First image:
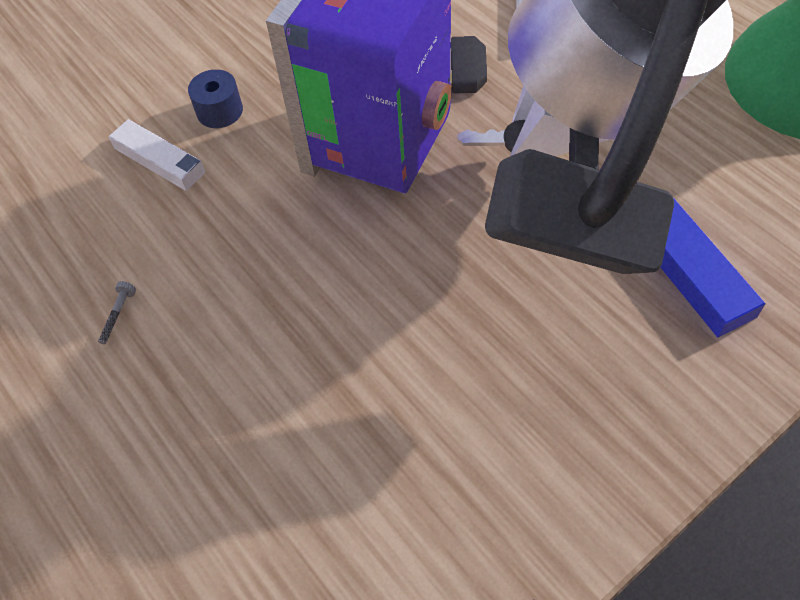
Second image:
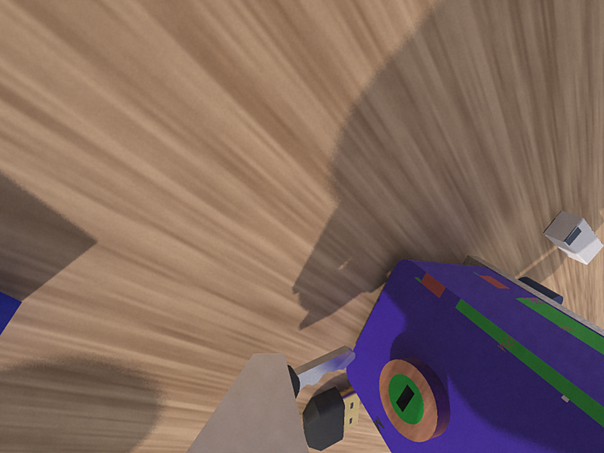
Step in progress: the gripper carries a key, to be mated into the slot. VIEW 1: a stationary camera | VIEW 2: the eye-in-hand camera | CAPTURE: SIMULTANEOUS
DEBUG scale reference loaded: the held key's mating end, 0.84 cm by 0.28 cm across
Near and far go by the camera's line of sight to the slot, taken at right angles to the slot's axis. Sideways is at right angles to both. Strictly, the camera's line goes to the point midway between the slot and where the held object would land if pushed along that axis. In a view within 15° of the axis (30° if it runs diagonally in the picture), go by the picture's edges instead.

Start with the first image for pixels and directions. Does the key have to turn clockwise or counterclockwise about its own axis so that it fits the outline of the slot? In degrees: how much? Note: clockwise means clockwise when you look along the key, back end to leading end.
Clockwise, 7°

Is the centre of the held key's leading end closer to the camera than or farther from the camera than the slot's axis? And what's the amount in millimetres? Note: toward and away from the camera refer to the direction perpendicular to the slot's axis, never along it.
Farther, 15.8 mm

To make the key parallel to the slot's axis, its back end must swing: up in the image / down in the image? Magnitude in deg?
Down, 16°

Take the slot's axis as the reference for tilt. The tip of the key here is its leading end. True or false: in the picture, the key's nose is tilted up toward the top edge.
False

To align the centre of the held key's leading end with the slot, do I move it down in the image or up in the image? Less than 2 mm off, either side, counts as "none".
Up

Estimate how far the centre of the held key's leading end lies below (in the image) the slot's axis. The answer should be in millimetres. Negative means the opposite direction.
12.6

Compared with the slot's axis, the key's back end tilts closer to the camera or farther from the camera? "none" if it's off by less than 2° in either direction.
Farther

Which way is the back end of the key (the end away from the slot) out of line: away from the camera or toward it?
Away from the camera
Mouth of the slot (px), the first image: (442, 107)
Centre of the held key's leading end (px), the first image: (457, 137)
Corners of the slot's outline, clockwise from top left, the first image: (445, 98), (445, 103), (439, 115), (439, 111)
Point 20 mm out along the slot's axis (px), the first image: (480, 117)
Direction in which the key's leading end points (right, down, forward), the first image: [-0.98, -0.03, 0.20]
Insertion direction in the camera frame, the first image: [-0.91, -0.32, 0.25]
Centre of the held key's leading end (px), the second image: (352, 353)
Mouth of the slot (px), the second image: (405, 398)
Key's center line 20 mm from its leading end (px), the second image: (306, 375)
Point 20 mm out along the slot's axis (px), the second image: (358, 410)
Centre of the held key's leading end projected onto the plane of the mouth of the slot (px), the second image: (368, 351)
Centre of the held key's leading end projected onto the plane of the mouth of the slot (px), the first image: (443, 133)

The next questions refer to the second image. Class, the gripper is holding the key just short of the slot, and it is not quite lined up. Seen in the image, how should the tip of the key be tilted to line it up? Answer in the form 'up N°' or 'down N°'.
down 14°

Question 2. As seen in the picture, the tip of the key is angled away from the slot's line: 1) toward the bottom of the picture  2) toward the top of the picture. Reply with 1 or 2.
2

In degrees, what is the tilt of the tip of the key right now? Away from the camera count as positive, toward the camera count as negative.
-11°

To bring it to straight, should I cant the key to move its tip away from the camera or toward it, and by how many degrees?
Tip away from the camera, 11°
